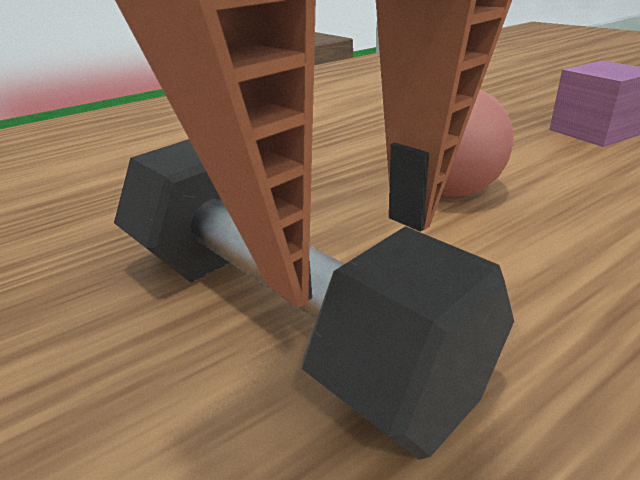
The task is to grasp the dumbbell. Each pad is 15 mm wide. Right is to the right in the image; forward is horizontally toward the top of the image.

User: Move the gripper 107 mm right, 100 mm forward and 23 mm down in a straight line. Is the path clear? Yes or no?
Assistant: No
